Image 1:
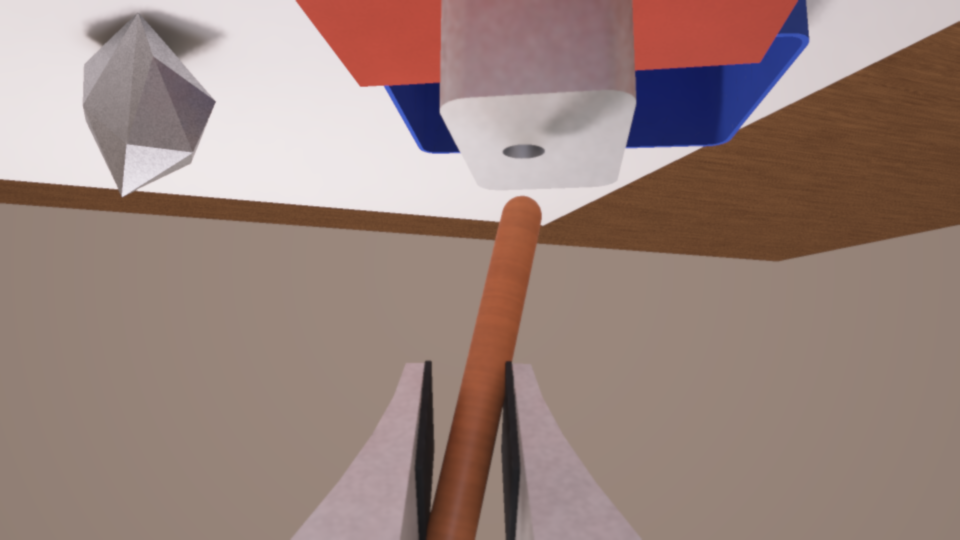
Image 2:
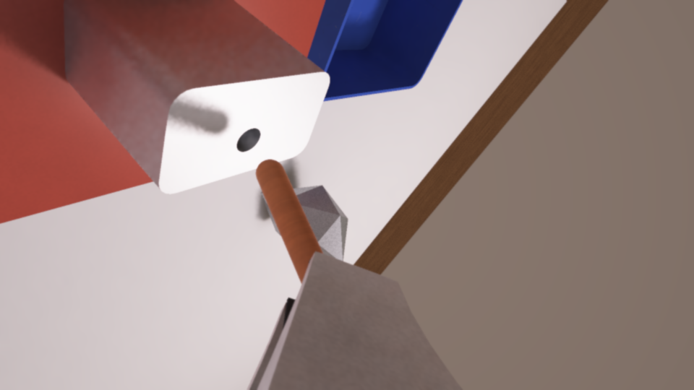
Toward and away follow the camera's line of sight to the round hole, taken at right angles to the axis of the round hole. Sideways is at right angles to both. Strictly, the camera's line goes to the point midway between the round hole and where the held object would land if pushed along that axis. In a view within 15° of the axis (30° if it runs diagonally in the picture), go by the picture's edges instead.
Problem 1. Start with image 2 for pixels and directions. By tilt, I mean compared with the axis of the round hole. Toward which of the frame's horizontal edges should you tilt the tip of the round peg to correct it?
Toward the bottom edge
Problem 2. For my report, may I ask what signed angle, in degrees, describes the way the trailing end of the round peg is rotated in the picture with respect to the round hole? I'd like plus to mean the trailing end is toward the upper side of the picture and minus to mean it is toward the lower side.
-18°
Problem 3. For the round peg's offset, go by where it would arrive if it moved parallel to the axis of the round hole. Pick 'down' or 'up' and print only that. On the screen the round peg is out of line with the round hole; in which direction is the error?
down
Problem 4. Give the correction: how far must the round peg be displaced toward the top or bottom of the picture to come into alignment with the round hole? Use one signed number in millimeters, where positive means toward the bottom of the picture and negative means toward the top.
-1.0 mm
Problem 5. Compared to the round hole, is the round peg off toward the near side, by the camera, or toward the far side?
Toward the near side, 1.5 mm.
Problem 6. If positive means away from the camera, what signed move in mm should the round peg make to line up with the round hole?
+1.5 mm
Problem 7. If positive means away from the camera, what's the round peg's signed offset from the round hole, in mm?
-1.5 mm
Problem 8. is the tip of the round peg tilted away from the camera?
yes
